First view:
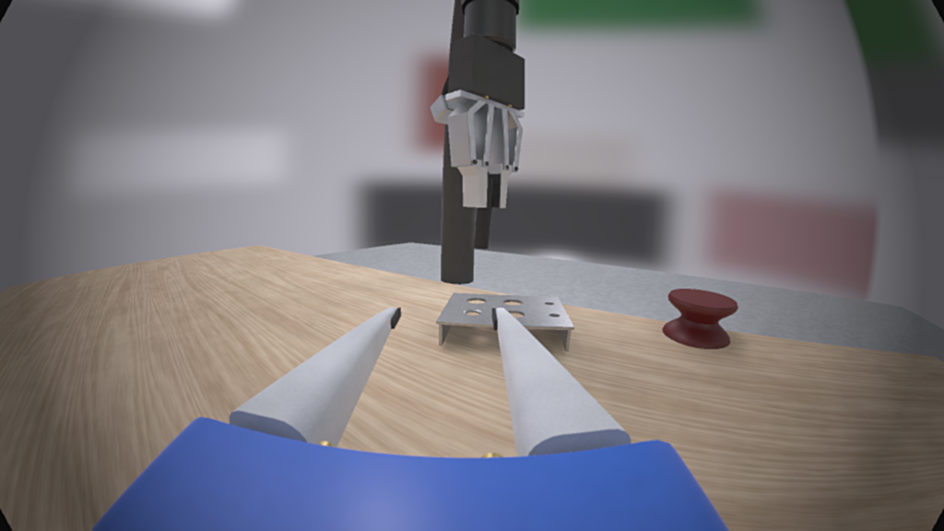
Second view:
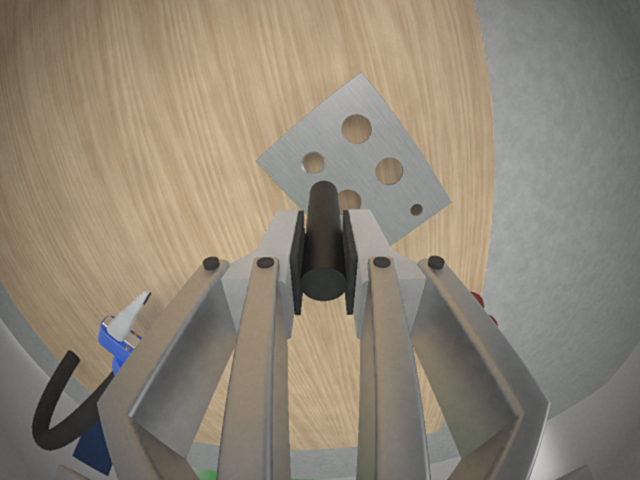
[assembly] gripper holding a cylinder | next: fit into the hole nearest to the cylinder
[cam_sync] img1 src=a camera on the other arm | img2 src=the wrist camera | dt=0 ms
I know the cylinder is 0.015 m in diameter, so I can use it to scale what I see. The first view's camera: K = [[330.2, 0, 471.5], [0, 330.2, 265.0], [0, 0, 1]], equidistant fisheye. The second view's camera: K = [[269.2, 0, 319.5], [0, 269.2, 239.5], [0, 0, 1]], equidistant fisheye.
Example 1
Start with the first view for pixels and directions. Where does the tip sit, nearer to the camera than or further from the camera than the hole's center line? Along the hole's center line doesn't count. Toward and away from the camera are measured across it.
further
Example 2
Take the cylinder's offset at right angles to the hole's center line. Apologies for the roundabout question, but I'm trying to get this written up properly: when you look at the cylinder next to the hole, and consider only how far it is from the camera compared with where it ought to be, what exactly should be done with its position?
Move it closer to the camera
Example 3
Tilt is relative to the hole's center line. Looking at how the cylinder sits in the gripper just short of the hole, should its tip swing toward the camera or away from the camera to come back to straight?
Its tip should swing 4° toward the camera.
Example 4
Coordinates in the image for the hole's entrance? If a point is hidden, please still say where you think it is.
(472, 312)
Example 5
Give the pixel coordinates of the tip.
(480, 247)
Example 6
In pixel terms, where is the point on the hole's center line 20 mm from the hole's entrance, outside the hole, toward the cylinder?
(473, 293)
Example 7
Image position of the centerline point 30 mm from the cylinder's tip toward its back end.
(483, 217)
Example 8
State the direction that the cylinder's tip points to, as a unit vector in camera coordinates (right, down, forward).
[-0.09, 0.96, 0.25]
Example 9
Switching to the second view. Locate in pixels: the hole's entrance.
(313, 163)
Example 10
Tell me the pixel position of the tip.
(323, 193)
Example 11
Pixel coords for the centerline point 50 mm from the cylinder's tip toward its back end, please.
(323, 249)
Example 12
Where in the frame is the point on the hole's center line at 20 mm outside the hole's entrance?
(312, 170)
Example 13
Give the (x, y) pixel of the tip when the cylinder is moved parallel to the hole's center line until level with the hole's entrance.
(323, 165)
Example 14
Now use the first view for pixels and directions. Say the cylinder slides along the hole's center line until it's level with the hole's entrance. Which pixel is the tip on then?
(479, 310)
